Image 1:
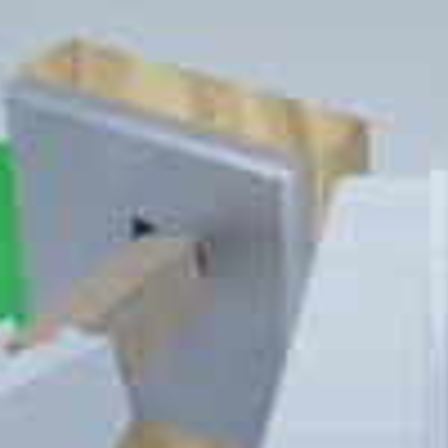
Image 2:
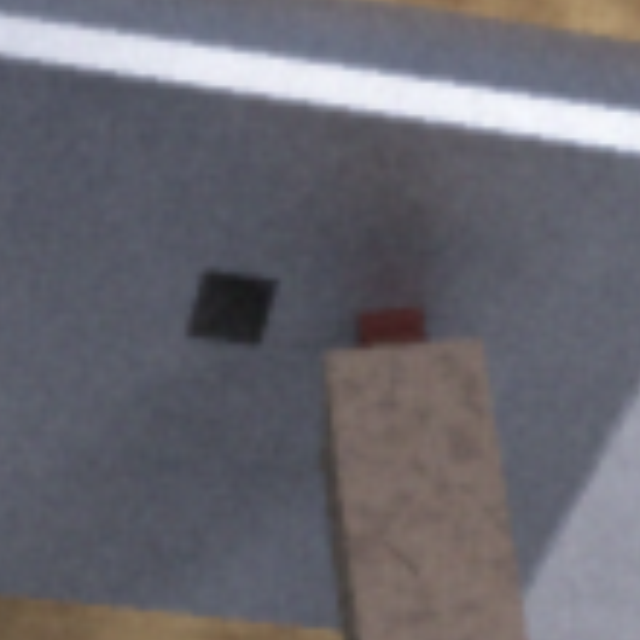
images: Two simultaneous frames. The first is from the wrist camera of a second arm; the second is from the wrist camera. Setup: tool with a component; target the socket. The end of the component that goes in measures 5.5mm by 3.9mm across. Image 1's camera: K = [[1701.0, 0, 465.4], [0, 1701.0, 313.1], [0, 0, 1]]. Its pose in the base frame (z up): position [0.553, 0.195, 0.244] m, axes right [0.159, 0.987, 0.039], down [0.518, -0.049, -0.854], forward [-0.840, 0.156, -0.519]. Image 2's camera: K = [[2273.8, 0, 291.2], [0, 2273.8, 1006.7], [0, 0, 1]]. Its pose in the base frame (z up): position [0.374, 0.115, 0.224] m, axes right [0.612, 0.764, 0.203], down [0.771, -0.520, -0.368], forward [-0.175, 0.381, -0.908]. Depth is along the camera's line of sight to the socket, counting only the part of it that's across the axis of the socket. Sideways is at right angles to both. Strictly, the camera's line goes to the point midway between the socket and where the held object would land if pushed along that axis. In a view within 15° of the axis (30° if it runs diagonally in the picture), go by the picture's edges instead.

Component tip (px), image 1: [193, 257]
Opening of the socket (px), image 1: [143, 238]
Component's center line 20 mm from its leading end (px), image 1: [120, 317]
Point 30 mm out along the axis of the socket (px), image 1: [11, 322]
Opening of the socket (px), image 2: [231, 308]
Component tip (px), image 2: [388, 336]
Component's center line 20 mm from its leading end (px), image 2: [427, 618]
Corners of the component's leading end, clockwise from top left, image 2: [358, 310], [422, 304], [417, 361], [356, 366]
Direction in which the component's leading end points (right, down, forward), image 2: [-0.10, -0.93, 0.35]
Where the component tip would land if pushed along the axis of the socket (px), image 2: [388, 331]
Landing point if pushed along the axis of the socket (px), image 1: [194, 256]
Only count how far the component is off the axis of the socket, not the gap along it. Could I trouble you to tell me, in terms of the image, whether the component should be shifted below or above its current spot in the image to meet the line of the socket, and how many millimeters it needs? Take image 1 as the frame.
Above, 6.6 mm
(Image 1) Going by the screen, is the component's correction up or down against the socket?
The correction is up on the screen.
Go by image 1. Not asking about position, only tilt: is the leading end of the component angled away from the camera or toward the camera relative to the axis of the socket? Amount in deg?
Away, 4.1°
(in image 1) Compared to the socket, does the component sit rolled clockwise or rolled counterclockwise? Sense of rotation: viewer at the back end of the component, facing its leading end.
Counterclockwise
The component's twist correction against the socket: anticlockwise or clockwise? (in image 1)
The twist correction is clockwise.
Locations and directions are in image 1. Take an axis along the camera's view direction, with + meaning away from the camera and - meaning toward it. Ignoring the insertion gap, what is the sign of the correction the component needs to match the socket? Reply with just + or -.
+
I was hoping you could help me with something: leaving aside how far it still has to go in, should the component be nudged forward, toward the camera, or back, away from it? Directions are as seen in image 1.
back
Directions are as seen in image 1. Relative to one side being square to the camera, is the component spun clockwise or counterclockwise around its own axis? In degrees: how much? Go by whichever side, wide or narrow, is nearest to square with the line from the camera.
Unclear from this view: somewhere between 67.0° clockwise and 23.0° clockwise. A closer look or another angle would help.
